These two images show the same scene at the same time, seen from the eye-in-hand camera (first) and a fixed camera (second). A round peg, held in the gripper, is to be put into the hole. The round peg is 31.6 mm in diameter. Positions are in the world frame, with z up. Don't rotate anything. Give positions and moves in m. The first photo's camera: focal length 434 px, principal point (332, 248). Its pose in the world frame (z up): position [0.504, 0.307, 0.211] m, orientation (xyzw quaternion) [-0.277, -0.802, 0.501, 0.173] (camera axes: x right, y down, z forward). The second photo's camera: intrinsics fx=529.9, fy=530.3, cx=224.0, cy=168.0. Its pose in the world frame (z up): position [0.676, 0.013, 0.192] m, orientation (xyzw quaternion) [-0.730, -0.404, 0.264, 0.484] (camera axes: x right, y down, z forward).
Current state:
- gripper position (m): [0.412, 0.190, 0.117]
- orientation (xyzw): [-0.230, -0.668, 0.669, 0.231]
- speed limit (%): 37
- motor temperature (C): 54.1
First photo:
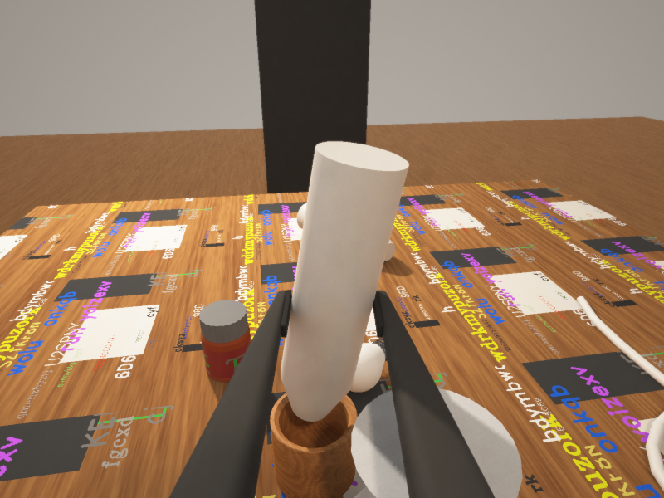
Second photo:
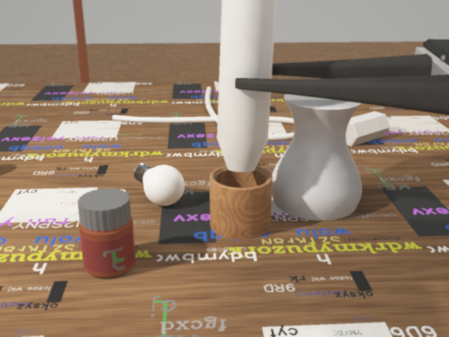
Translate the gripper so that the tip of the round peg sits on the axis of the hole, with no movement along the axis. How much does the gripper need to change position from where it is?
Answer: [-0.001, 0.001, 0.000]
